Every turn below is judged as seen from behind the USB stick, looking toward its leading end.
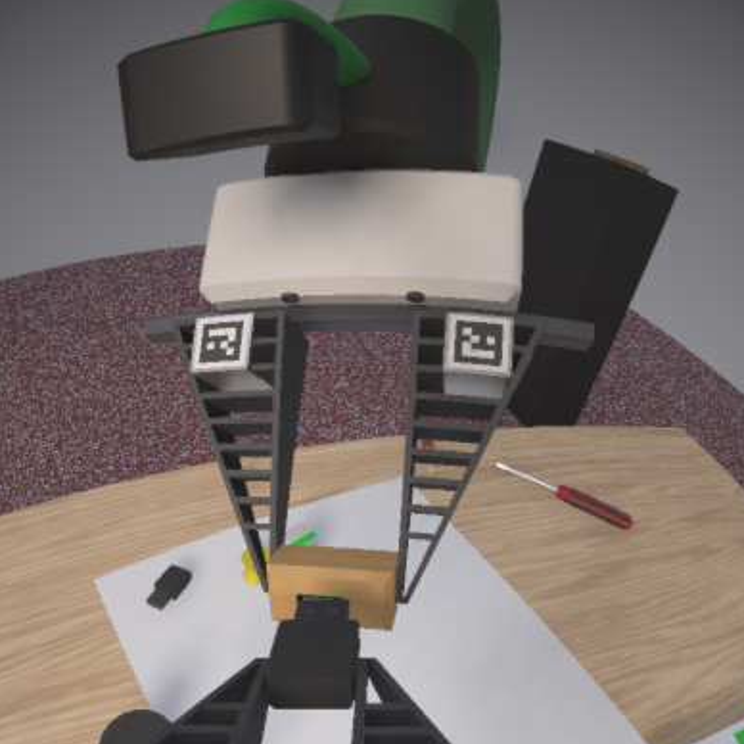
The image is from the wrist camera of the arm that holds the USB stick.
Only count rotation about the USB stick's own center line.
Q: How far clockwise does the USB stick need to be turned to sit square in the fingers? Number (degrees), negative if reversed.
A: 0
